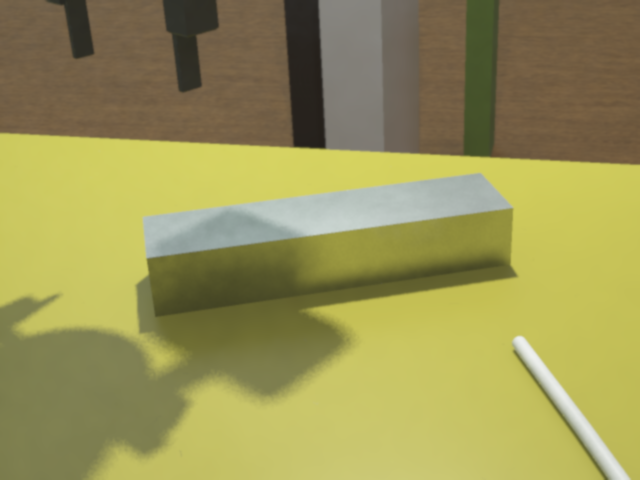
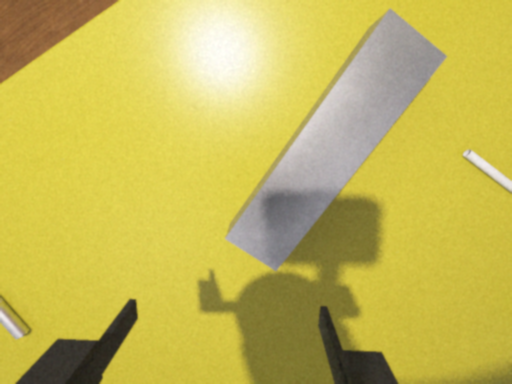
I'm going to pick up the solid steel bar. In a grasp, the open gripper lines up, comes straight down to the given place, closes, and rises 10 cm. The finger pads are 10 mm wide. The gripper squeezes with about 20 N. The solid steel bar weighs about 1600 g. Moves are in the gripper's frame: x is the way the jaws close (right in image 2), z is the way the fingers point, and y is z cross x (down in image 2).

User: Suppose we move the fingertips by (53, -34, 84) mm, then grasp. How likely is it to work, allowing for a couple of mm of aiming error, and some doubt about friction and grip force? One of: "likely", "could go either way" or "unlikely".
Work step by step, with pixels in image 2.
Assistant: Open fingertips: (264, 187) and (375, 190)
Their height above the table: 18 mm
Way in: a finger hits the solid steel bar at (260, 197).
Answer: unlikely

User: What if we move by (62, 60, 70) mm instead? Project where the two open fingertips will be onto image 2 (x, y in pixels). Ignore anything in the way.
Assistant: (271, 318) and (376, 322)

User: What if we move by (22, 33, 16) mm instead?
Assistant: (200, 345) and (349, 351)

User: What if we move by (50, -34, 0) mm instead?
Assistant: (259, 238) and (457, 245)

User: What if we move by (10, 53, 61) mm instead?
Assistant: (197, 315) and (307, 319)
